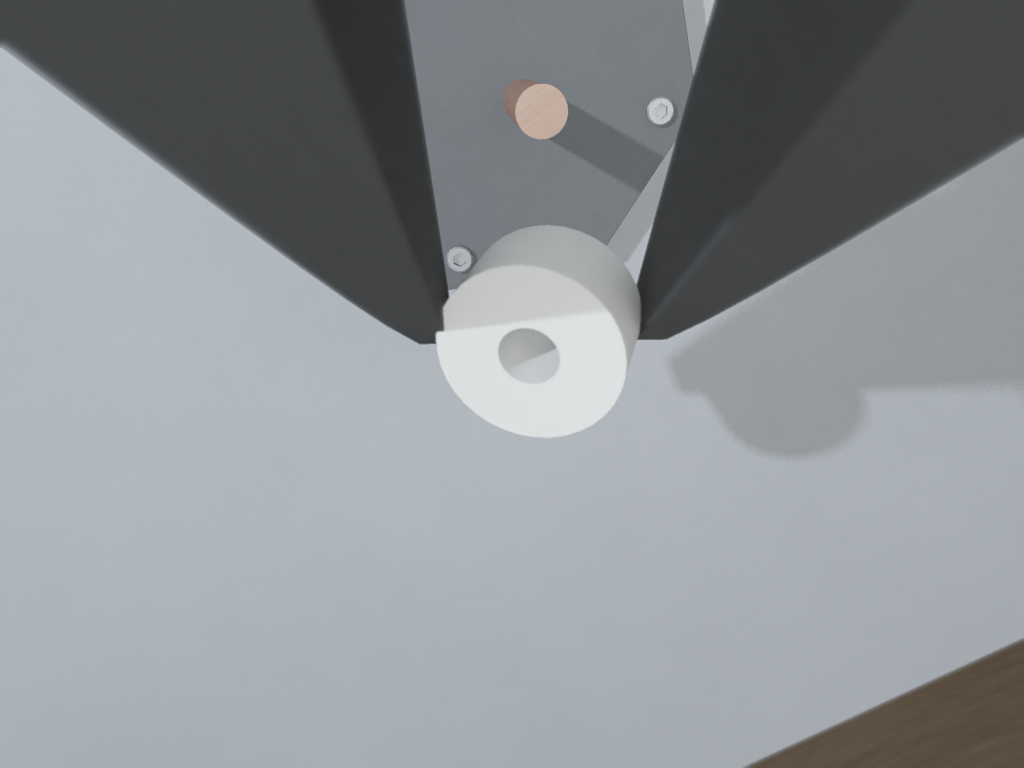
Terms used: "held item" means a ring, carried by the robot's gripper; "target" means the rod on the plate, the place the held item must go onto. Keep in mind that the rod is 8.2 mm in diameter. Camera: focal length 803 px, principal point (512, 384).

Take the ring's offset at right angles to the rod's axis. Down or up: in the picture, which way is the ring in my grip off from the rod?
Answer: down
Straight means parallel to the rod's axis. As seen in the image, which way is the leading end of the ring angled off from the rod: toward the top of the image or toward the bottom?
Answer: top
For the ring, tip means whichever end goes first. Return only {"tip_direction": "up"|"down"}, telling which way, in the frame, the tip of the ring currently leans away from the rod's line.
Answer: {"tip_direction": "up"}
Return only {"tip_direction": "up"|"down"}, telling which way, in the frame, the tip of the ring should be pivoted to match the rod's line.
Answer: {"tip_direction": "down"}
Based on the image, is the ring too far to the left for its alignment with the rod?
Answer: No
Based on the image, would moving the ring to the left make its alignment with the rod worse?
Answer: No
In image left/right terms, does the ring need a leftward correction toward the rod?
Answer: Yes
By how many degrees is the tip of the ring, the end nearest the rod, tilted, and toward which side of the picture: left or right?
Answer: 19° to the right
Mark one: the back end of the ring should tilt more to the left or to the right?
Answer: right
